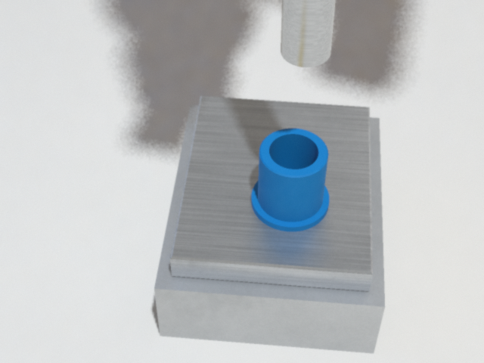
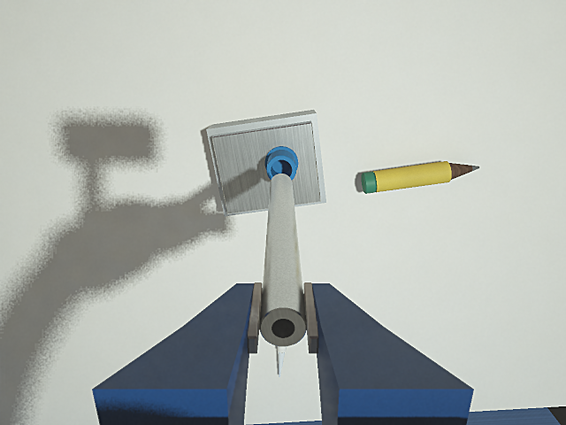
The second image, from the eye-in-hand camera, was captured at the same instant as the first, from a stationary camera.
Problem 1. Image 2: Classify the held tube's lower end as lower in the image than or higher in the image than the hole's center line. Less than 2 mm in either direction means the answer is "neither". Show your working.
Tip at [281, 184], hole at [281, 170]
Gap along the axis ≈ 37.4 mm
Pushed straight in, it lands at [281, 168]
Its miss has a component of 1.6 px toward the top of the picture
Scale that way ≈ 1.44 px/mm
Offset = 1.6 / 1.44 = 1.1 mm
Final answer: neither
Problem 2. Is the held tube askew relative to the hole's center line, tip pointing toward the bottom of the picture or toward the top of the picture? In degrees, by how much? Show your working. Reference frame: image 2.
Tip at [281, 184]
50 mm back along its center line: [281, 215]
If it were straight, that would be at [280, 214]
The difference has a component of 1.6 px toward the bottom of the picture
At about 1.99 px/mm, that's 1.6 / 1.99 = 0.8 mm
Its tail end leans asin(0.8 / 50) = 1° that way, so its tip points toward the top of the picture
Final answer: 1° up
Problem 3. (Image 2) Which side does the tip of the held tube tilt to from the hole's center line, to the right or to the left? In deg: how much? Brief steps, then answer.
Tip at [281, 184]
50 mm back along its center line: [281, 215]
If it were straight, that would be at [280, 214]
The difference has a component of 0.9 px to the right
At about 2.13 px/mm, that's 0.9 / 2.13 = 0.4 mm
Its tail end leans asin(0.4 / 50) = 0° that way
Final answer: 0°
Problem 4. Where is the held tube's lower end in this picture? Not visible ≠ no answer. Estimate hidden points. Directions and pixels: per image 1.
[305, 51]
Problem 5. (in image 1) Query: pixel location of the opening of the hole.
[293, 151]
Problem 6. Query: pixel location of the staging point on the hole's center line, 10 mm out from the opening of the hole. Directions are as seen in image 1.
[295, 126]
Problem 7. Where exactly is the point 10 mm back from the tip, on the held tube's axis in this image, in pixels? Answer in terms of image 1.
[307, 19]
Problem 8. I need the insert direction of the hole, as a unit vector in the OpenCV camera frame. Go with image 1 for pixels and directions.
[-0.01, 0.67, 0.74]
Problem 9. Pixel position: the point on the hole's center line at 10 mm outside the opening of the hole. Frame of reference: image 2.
[281, 174]
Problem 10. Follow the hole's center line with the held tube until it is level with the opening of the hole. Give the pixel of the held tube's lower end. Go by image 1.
[297, 151]
